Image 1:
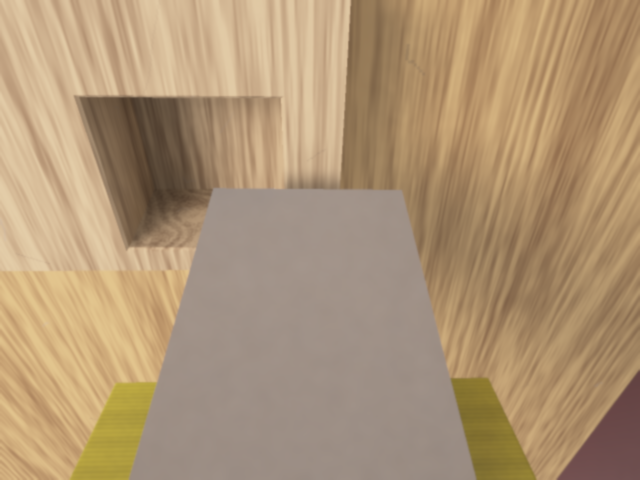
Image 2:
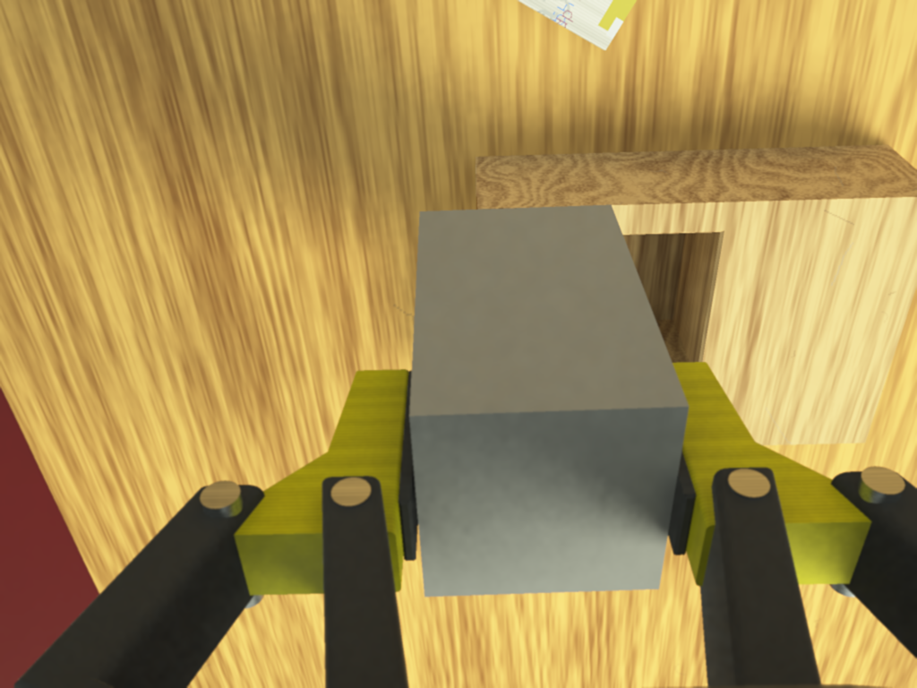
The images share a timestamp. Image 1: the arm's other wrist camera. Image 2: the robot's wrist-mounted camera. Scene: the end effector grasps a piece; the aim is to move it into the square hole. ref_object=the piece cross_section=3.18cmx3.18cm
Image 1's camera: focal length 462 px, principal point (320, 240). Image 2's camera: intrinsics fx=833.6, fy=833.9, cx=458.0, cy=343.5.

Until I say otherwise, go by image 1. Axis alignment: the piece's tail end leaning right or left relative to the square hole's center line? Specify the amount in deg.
Left, 1°

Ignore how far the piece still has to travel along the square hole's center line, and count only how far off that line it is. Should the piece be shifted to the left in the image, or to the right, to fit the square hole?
It should be shifted to the left.

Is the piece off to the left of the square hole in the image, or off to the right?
It's off to the right.

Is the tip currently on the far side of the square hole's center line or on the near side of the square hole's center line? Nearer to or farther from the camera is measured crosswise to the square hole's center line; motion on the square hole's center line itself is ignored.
Far side

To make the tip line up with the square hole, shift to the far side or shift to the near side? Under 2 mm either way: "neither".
Near side

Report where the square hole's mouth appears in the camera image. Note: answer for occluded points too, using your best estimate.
(195, 183)

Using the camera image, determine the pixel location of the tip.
(307, 258)

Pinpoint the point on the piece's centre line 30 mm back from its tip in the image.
(305, 402)

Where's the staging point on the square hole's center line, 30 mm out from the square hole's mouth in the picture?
(157, 303)

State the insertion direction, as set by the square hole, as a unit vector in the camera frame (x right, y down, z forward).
[-0.03, -0.65, 0.76]

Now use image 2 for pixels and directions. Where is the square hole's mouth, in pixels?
(621, 313)

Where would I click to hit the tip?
(514, 290)

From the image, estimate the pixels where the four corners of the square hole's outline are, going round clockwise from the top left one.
(536, 238), (720, 233), (696, 379), (533, 383)

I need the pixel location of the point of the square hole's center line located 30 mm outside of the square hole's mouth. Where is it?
(650, 412)

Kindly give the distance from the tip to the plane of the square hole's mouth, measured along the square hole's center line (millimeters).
8.9 mm

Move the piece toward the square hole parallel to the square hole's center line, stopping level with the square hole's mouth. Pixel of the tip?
(512, 265)

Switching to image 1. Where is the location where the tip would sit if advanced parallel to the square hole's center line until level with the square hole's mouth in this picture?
(307, 228)

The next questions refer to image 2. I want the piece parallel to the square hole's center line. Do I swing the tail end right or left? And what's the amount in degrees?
Left, 1°
